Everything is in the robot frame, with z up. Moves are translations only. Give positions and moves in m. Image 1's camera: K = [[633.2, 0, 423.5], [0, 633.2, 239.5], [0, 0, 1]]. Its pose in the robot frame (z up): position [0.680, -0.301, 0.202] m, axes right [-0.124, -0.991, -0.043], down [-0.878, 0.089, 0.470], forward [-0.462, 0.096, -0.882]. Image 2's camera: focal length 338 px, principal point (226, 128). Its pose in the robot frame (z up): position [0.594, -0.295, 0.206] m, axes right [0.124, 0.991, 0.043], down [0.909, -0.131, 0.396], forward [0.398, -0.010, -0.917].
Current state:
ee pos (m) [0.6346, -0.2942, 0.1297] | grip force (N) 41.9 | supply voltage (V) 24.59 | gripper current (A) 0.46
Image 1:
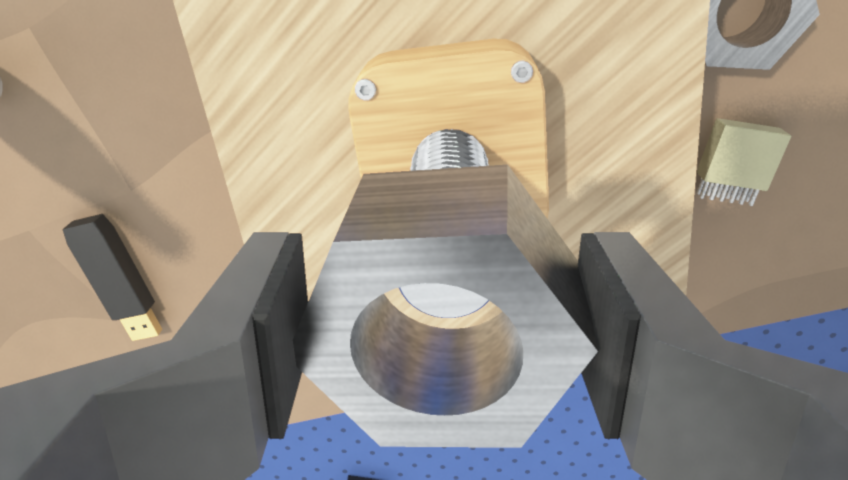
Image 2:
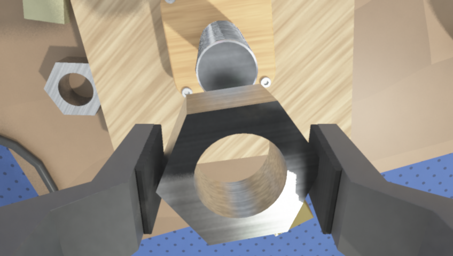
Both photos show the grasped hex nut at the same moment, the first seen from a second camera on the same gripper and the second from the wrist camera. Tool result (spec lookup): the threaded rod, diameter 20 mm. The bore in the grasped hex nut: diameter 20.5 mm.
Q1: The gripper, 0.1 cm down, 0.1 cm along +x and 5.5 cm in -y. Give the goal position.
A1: [0.6356, -0.3492, 0.1287]
